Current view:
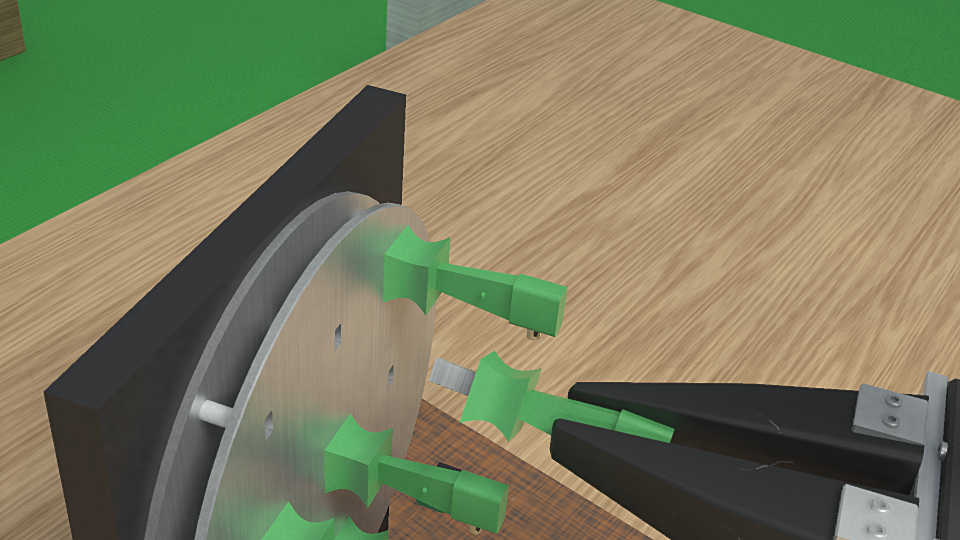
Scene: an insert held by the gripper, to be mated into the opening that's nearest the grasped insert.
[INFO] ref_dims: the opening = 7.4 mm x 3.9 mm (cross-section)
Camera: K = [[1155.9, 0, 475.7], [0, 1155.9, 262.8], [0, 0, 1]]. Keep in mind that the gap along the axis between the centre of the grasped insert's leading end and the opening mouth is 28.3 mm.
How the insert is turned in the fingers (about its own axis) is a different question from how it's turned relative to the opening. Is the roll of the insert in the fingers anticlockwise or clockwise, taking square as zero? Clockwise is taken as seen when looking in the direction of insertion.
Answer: clockwise
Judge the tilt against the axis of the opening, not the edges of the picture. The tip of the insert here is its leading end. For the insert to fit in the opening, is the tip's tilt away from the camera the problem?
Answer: No
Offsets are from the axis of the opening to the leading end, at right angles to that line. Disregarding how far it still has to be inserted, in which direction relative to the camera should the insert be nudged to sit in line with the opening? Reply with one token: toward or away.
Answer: toward
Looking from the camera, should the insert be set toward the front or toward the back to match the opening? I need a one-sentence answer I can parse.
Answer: It should be set toward the front.
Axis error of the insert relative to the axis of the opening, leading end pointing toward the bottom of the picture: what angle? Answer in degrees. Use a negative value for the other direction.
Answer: -3
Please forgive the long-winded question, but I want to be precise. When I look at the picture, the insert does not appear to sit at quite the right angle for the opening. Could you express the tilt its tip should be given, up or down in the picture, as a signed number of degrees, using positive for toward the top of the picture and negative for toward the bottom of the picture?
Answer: -3°
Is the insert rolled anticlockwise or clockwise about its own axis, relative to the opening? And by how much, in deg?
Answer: 30° clockwise
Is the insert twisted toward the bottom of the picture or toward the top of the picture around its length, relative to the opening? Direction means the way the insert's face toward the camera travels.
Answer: up
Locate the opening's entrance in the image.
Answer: (337, 337)
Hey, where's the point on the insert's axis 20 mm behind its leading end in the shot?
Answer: (501, 395)
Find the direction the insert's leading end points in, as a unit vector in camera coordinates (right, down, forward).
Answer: [-0.92, -0.33, 0.20]
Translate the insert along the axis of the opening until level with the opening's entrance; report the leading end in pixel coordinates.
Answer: (339, 339)
